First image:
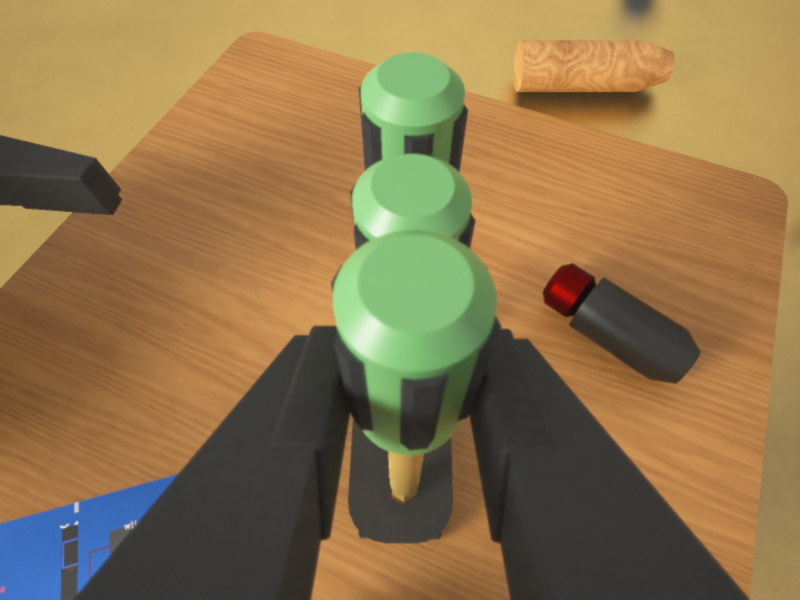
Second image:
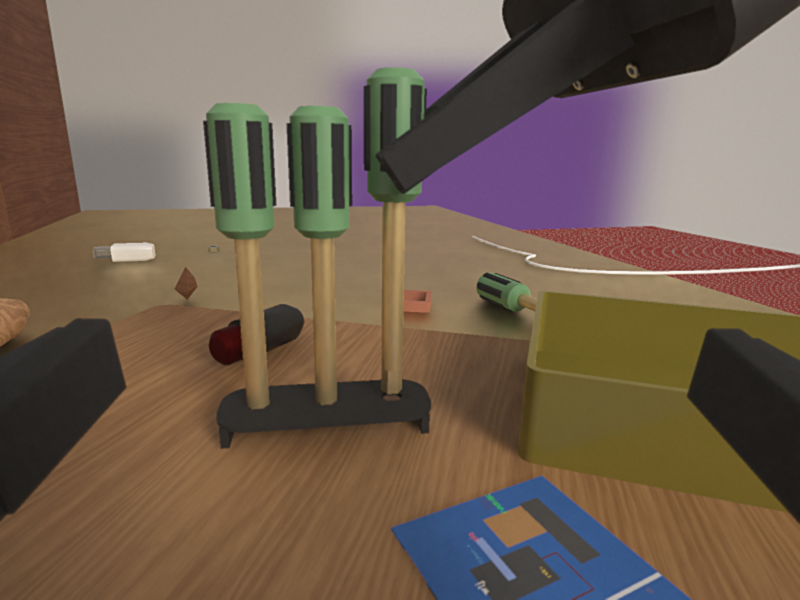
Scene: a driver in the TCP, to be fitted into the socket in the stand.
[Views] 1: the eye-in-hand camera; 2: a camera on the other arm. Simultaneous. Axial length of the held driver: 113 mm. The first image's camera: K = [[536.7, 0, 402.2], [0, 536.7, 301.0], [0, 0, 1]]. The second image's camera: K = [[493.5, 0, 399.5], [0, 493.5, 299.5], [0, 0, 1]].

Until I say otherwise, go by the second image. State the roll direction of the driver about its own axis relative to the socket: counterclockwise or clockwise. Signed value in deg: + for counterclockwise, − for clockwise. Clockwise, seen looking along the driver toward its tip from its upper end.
0
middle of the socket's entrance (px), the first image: x=404, y=489
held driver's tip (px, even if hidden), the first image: x=404, y=487
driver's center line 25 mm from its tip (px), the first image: x=405, y=468
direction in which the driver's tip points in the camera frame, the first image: [-0.01, 0.50, 0.87]
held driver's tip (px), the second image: x=391, y=390
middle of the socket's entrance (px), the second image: x=391, y=395
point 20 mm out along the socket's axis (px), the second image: x=392, y=347
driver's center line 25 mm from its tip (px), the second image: x=392, y=329
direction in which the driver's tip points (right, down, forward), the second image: [-0.02, 0.96, 0.29]
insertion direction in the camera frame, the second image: [-0.02, 0.96, 0.29]
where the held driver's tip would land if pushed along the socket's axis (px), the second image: x=391, y=395
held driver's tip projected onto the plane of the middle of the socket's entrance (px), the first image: x=404, y=489
